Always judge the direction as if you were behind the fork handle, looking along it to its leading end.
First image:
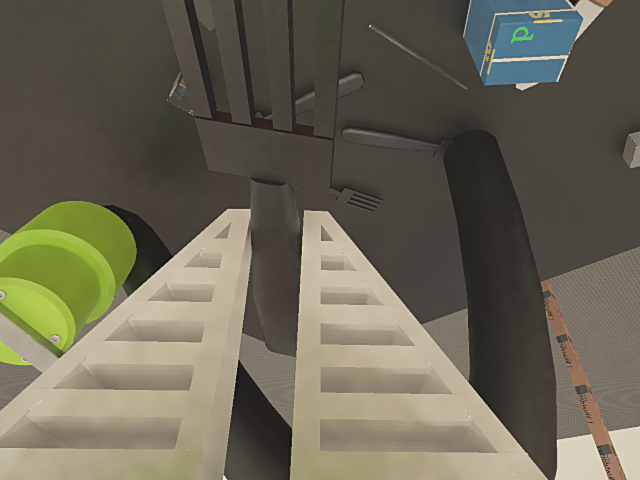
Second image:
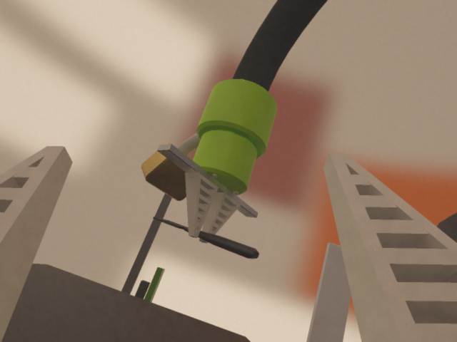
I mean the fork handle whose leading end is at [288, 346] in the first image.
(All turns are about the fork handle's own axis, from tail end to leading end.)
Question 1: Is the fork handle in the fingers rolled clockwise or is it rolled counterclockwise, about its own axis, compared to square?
clockwise
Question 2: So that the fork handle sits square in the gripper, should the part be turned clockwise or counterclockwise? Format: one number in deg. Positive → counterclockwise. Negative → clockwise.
11
